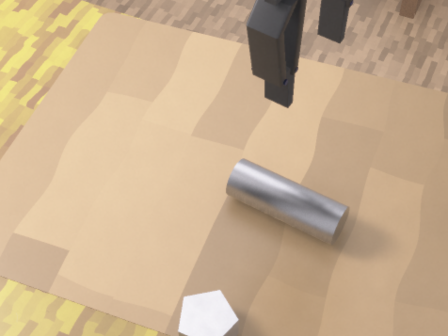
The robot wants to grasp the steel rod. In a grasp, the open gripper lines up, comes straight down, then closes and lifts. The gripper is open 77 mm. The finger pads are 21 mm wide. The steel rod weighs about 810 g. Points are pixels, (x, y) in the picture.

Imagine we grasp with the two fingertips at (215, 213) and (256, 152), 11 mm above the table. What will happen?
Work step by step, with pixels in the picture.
Way in: clear.
The fingers overlap it by 25 mm from their tips.
Width at the pads: 35 mm
Once gripped, the pads press on it head-on.
Weight: about 810 g
Center of mass: (286, 200), 48 mm horizontally from the middle of where it's gripped
That's more twist than the pads can resist.
Answer: It swings in the fingers, since they grip too far from its center of mass.
